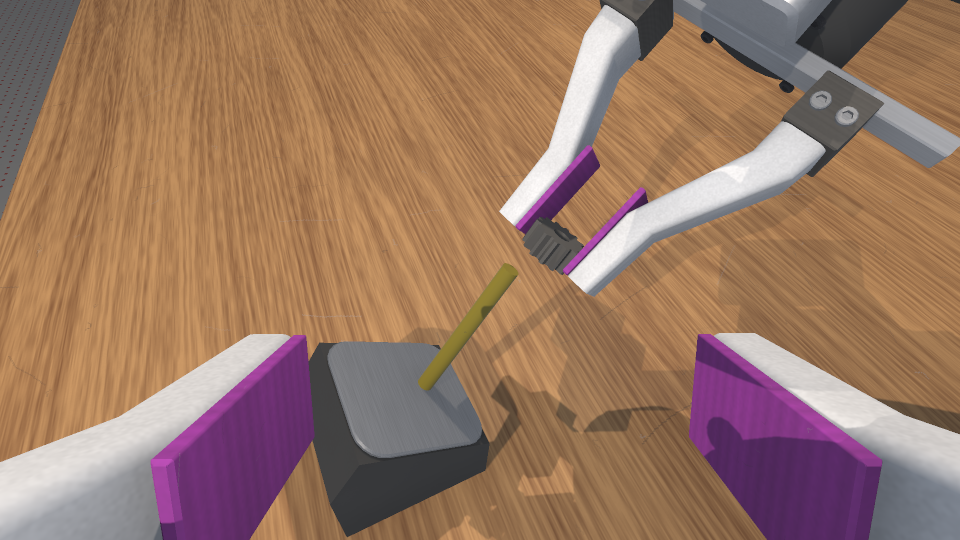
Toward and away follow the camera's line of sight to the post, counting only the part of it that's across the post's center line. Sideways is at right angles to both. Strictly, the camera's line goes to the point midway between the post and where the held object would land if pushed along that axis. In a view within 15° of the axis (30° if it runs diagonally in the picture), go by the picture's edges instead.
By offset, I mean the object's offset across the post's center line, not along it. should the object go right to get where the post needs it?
no

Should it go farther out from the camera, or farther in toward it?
Farther in toward the camera, 9.8 mm.

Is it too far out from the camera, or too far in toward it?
Too far out from the camera, 9.8 mm.

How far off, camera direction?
9.8 mm too far from the camera.
